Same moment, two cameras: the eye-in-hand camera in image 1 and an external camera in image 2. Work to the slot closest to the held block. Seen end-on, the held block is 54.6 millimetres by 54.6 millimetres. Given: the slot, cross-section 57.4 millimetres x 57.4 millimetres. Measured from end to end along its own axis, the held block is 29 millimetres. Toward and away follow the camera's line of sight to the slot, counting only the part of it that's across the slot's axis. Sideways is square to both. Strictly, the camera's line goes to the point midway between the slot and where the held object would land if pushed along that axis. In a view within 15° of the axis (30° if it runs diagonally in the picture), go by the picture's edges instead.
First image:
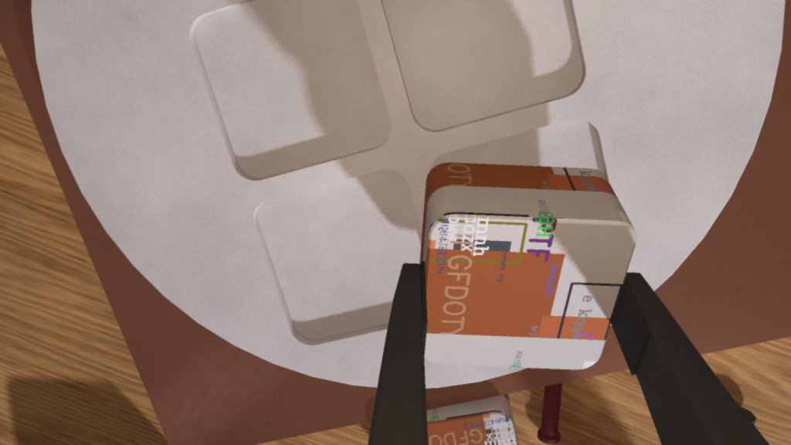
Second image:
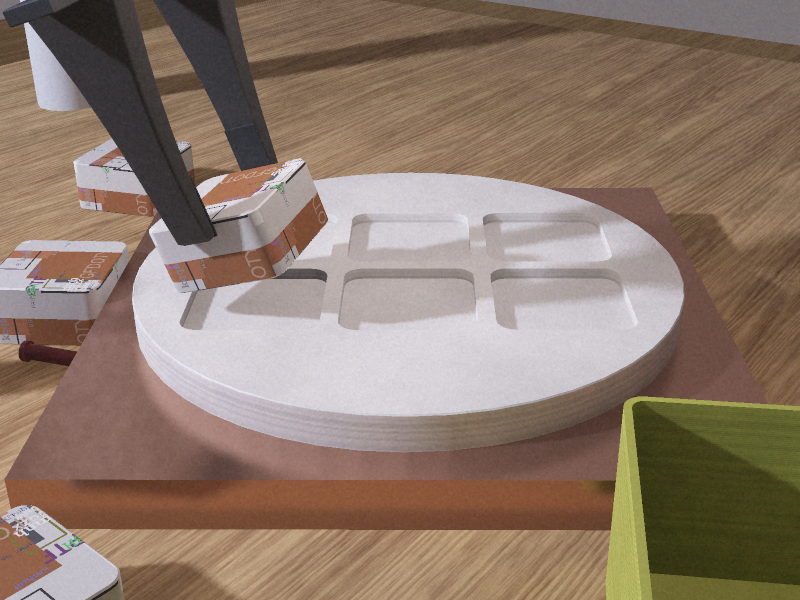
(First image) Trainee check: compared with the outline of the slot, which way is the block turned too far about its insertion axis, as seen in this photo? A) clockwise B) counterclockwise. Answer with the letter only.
A
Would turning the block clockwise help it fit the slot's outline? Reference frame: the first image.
No.
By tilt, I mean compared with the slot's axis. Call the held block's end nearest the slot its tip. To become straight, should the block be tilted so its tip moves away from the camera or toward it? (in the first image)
It should be tilted so its tip moves away from the camera.
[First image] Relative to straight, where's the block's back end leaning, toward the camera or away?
It's leaning away from the camera.
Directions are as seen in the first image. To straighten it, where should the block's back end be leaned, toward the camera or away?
It should be leaned toward the camera.
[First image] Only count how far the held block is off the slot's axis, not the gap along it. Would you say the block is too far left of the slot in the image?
Yes
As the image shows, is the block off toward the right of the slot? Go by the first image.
No
